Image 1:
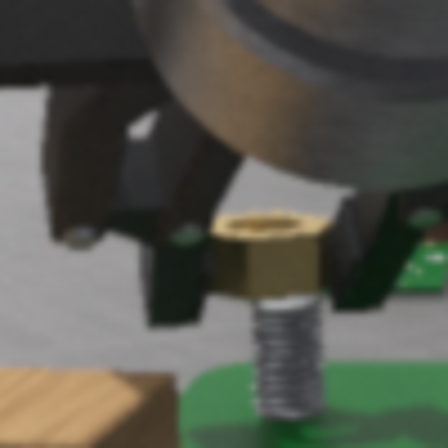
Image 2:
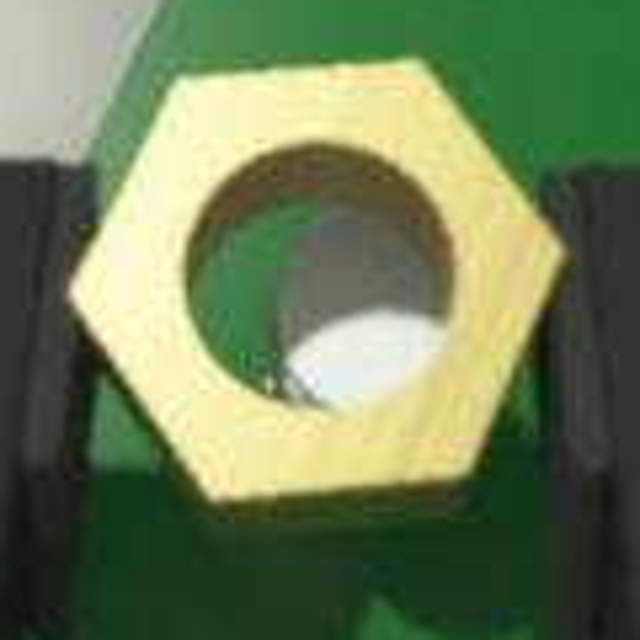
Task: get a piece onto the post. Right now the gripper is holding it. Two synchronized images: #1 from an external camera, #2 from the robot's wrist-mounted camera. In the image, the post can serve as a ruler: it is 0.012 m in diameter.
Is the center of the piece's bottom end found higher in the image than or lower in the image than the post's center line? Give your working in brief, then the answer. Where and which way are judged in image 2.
Lower end at (316, 330), post at (385, 309)
Gap along the axis ≈ 2.3 mm
Pushed straight on, it lands at (316, 342)
Its miss has a component of 32.7 px toward the bottom of the picture
Scale that way ≈ 19.97 px/mm
Offset = 32.7 / 19.97 = 1.6 mm
=> lower
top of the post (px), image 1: (285, 297)
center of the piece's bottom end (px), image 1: (266, 287)
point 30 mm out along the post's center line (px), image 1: (277, 111)
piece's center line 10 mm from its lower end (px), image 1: (264, 225)
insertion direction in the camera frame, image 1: [0.02, 0.96, 0.26]
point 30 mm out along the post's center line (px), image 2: (404, 108)
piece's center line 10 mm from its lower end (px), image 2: (318, 273)
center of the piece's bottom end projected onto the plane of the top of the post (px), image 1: (266, 301)
